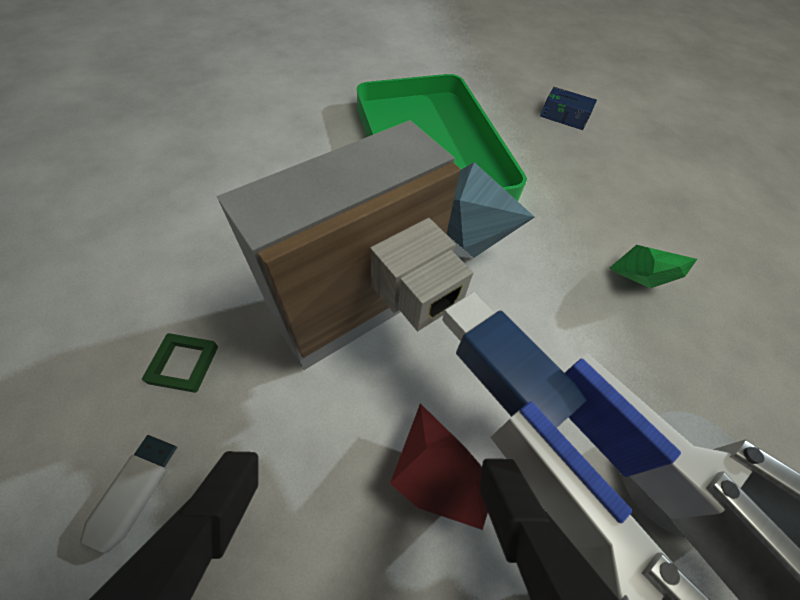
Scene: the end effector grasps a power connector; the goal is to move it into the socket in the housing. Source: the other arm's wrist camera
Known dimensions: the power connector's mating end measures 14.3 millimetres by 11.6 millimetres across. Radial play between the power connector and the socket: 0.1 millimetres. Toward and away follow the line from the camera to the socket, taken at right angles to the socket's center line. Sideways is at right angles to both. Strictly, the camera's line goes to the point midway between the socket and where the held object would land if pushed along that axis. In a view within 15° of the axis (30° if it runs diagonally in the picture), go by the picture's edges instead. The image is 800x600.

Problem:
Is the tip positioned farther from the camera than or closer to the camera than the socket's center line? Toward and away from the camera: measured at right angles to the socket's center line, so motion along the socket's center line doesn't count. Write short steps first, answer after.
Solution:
Tip at [456, 308], socket at [444, 303]
Gap along the axis ≈ 3.7 mm
Pushed straight in, it lands at [450, 301]
Its miss has a component of 2.8 px farther from the camera
Scale that way ≈ 0.88 px/mm
Offset = 2.8 / 0.88 = 3.2 mm
Answer: Farther
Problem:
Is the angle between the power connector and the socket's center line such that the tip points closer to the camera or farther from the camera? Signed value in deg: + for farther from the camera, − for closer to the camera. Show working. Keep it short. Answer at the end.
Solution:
If it were straight, the power connector would be seen about 72° from end-on
It's seen about 73° from end-on
Its rear end leans 73 - 72 = 1° farther from the camera, so its tip points closer to the camera
Answer: -1
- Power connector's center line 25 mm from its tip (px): [502, 358]
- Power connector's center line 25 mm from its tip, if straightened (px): [502, 358]
